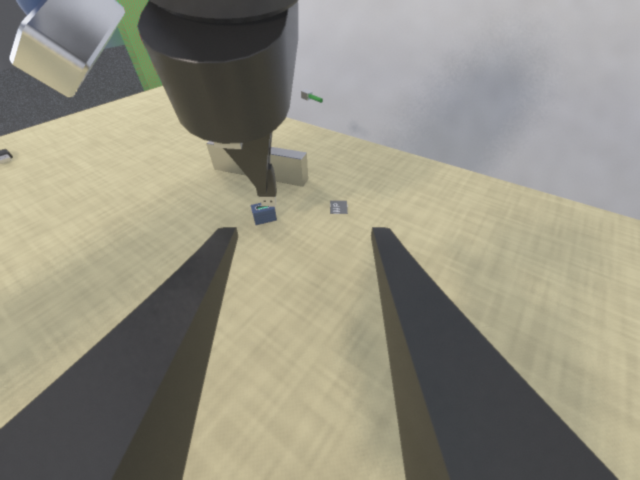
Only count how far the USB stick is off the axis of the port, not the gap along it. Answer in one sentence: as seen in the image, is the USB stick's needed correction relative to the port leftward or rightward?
Its needed correction is leftward.
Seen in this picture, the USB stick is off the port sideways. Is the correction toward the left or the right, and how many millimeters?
Toward the left, 5.9 mm
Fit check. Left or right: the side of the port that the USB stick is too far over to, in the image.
Right
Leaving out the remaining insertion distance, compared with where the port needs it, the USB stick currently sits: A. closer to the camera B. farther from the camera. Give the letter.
A
